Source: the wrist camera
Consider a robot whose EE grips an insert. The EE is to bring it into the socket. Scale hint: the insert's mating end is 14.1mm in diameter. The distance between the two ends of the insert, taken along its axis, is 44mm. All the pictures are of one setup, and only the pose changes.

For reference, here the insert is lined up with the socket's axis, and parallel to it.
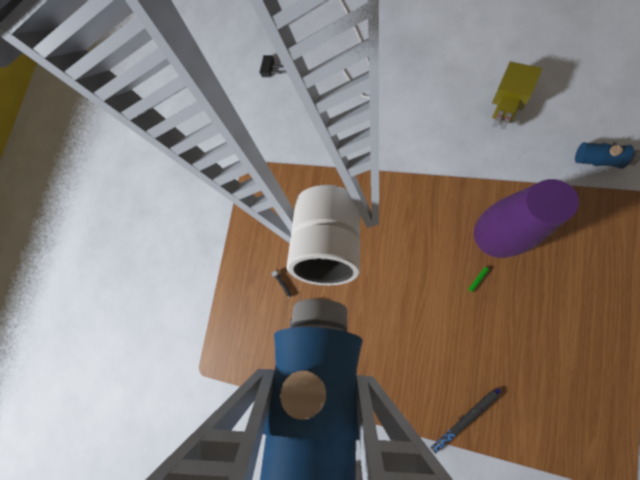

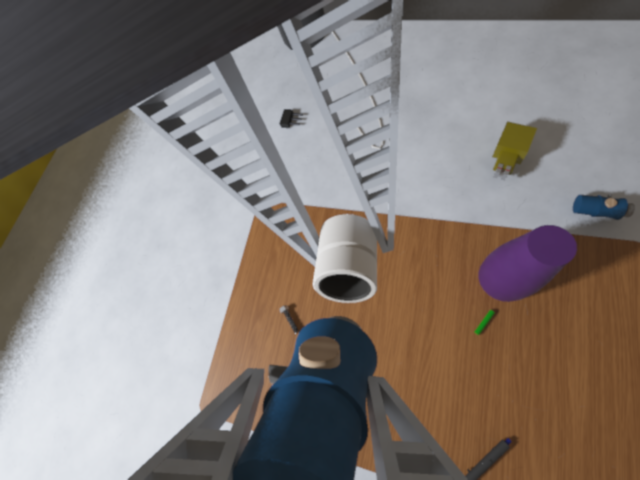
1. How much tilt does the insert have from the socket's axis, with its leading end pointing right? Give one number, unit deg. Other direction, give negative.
8.5
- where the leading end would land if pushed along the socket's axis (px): [344, 288]
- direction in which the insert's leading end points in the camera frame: [0.23, -0.31, 0.92]

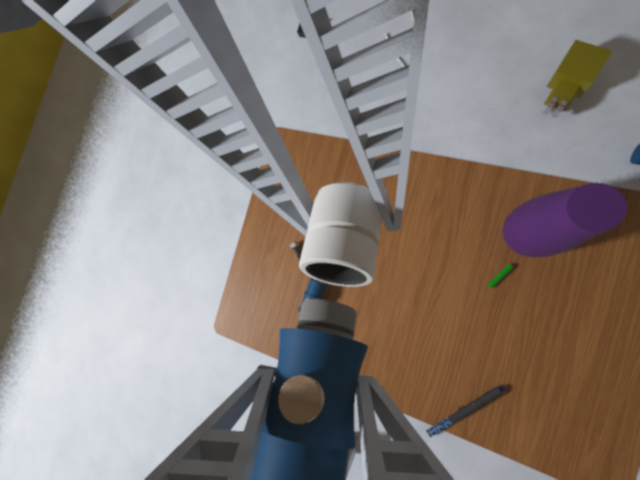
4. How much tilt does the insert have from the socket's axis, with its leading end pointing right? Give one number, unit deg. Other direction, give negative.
0.0
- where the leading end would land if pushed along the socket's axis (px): [335, 274]
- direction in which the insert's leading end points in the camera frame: [0.18, -0.90, 0.40]

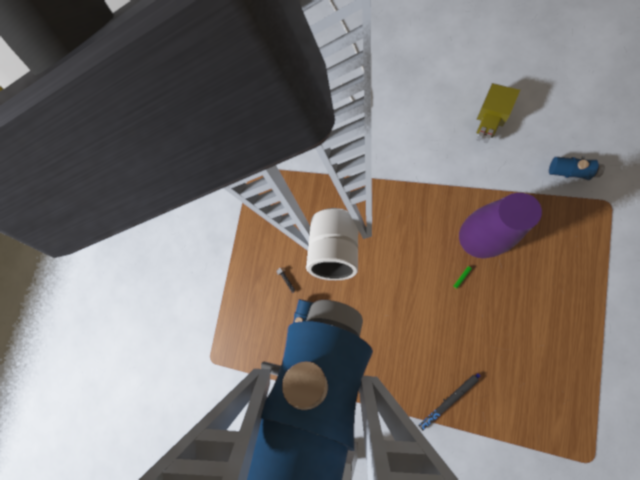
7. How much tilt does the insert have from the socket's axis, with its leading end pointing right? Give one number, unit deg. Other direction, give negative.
12.0
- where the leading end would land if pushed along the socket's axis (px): [341, 229]
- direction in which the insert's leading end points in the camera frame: [0.26, -0.77, 0.58]

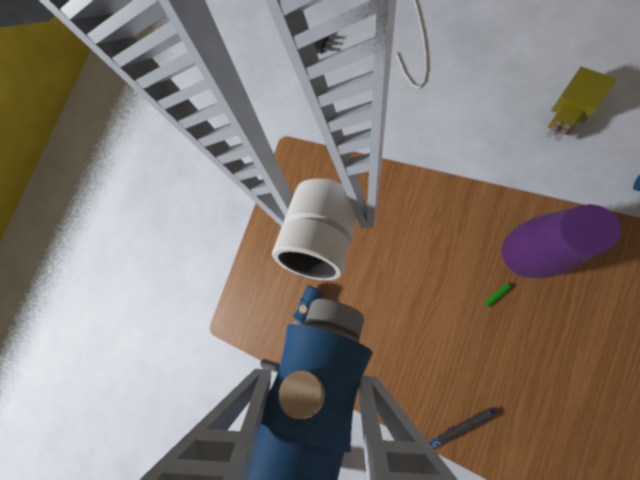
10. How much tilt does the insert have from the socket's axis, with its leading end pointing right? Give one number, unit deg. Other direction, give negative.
2.2
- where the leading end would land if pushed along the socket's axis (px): [347, 274]
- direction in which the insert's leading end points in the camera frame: [0.29, -0.85, 0.44]

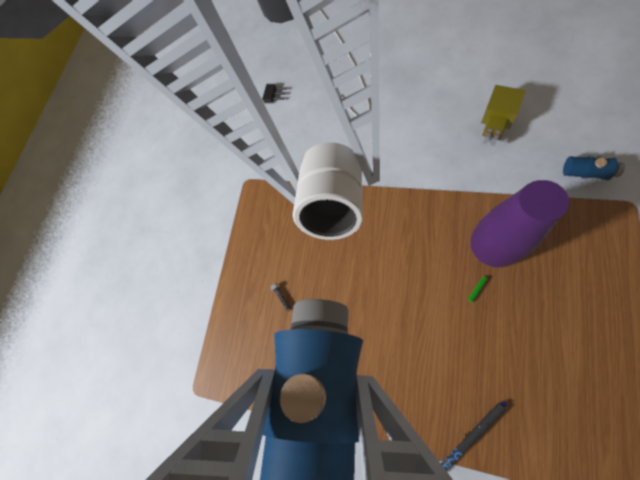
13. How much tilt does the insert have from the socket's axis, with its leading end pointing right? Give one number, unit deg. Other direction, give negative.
0.5
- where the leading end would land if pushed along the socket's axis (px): [326, 231]
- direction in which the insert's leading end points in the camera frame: [0.07, -0.89, 0.45]

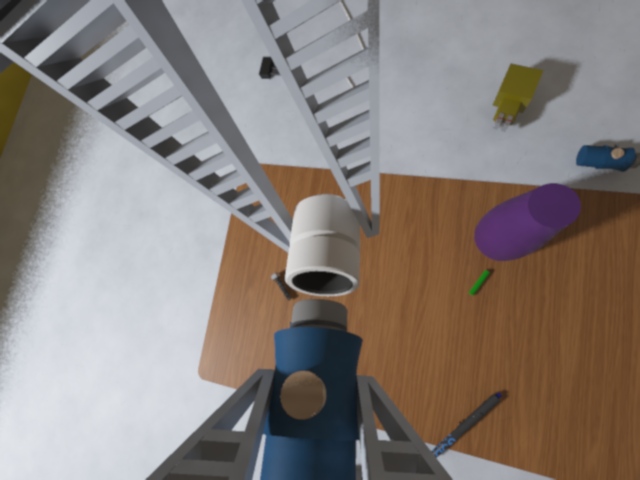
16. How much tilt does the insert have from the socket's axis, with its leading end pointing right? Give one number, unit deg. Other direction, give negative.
-0.1
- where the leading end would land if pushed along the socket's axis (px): [322, 283]
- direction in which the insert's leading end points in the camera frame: [0.05, -0.87, 0.50]

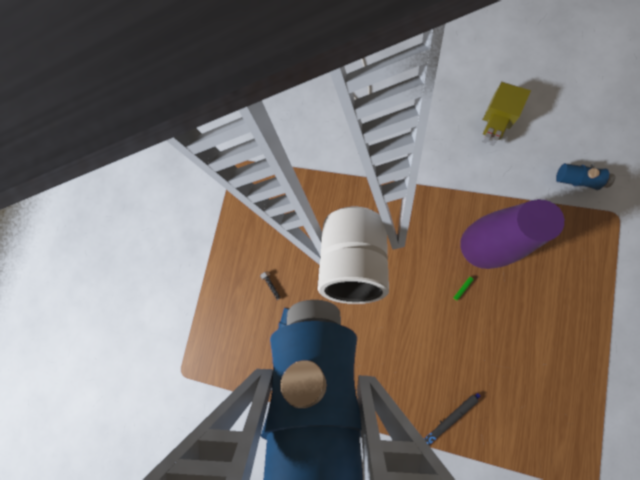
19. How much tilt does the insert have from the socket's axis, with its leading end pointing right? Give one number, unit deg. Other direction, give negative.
-4.8
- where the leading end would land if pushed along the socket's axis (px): [316, 287]
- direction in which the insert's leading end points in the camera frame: [-0.03, -0.76, 0.65]
